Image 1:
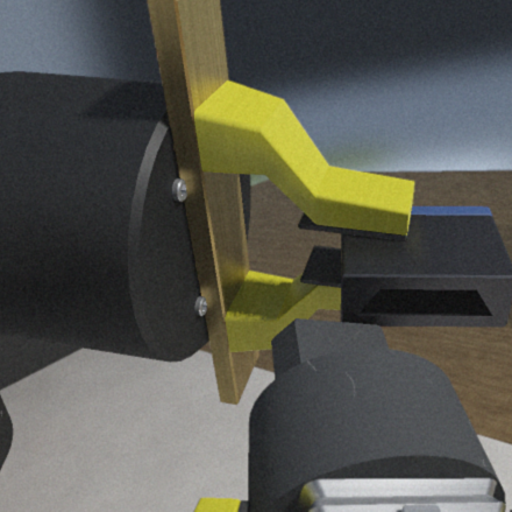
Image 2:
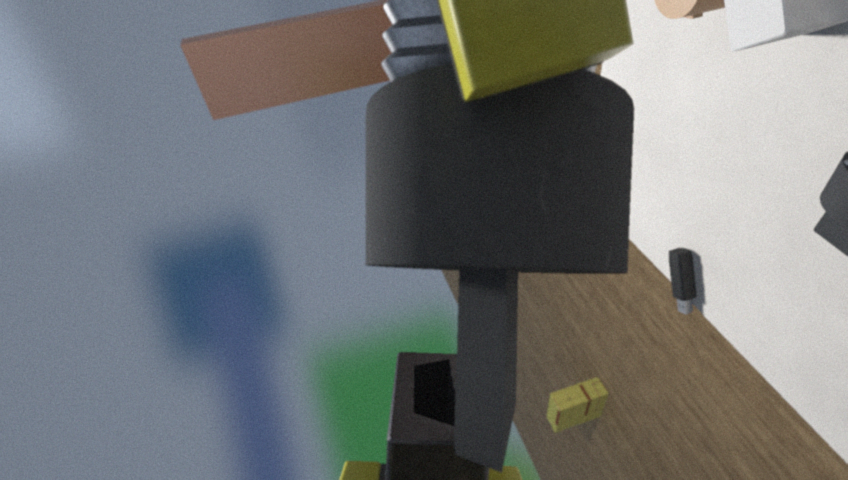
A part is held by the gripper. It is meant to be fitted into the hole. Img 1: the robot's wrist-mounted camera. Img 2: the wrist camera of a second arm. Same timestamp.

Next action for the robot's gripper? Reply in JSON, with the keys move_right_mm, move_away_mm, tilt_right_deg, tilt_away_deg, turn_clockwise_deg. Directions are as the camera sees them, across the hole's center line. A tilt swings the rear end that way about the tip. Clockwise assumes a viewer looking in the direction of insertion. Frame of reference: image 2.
{"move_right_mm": -8.6, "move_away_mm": 18.6, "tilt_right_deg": 2, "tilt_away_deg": -10, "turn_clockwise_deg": -15}
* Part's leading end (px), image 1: (334,331)
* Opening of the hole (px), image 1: (426,302)
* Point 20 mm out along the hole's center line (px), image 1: (440,376)
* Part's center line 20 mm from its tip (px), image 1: (352,407)
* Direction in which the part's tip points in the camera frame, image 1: [-0.18, -0.55, 0.82]
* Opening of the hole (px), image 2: (434,387)
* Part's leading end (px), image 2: (488,433)
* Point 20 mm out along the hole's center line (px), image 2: (439,275)
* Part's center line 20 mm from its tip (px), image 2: (491,284)
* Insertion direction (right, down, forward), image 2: [-0.04, 0.99, 0.10]
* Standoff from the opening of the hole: 2.2 mm
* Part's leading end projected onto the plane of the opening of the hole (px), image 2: (487,448)
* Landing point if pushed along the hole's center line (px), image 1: (334,324)

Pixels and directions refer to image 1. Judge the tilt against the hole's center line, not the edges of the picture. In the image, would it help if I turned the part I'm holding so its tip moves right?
Yes

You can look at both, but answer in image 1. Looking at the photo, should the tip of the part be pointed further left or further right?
It should be pointed further right.
